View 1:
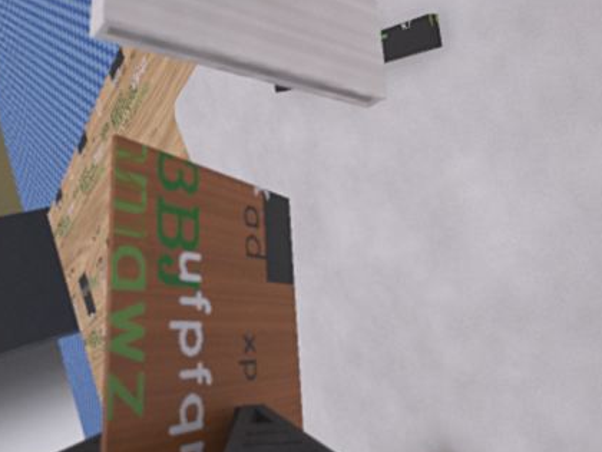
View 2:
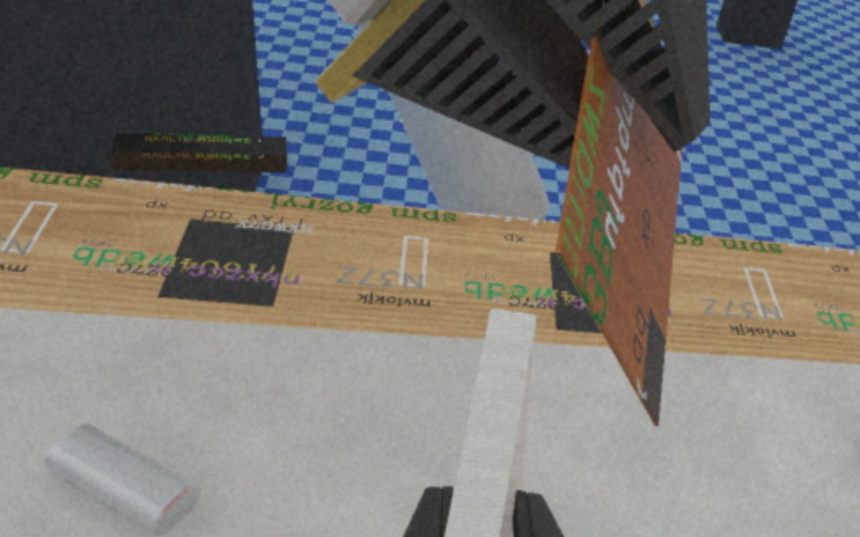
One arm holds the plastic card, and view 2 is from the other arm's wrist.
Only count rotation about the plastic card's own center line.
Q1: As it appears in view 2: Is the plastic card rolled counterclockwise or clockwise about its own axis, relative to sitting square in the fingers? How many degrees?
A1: 26° clockwise
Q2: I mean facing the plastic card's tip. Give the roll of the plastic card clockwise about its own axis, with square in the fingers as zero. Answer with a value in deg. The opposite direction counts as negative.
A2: 26
